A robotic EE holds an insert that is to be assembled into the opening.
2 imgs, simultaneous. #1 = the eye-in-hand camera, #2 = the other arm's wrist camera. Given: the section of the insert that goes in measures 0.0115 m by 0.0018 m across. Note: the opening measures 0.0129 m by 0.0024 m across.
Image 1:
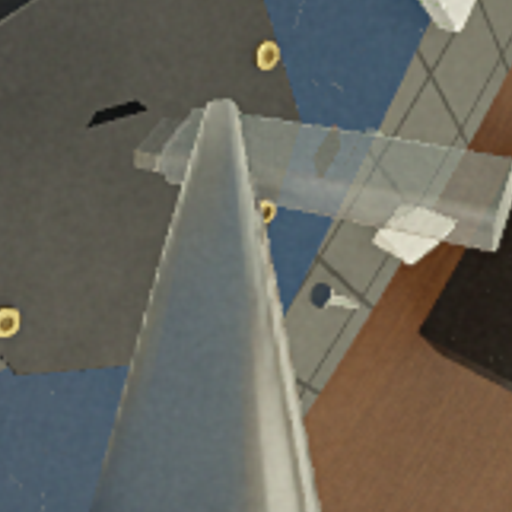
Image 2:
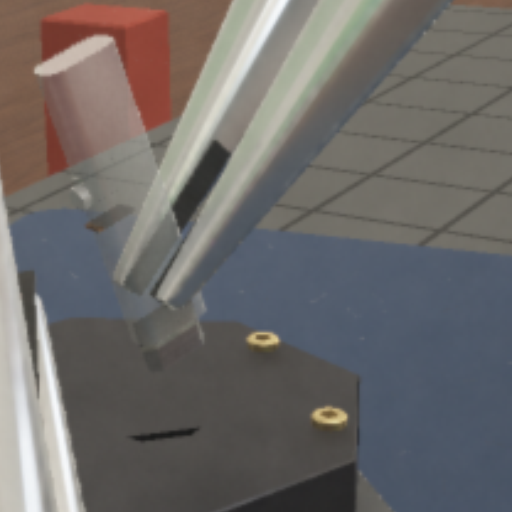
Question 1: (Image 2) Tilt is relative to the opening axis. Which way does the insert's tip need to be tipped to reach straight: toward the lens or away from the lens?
Toward the lens, by 7°.
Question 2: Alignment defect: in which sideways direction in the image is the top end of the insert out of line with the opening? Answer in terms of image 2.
Left
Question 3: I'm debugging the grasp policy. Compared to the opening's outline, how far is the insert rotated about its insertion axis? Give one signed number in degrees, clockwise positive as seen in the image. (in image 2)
-21°
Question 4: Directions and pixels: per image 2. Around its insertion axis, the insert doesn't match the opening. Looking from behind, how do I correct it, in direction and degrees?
Clockwise by 21°
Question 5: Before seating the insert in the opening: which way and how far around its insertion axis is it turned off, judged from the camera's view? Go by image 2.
counterclockwise 21°
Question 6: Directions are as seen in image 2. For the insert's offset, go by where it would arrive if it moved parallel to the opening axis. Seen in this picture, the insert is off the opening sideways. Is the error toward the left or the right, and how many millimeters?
Toward the right, 2.8 mm
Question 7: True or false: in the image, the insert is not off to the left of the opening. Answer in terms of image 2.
True
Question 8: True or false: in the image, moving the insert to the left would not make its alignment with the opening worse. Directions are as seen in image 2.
True
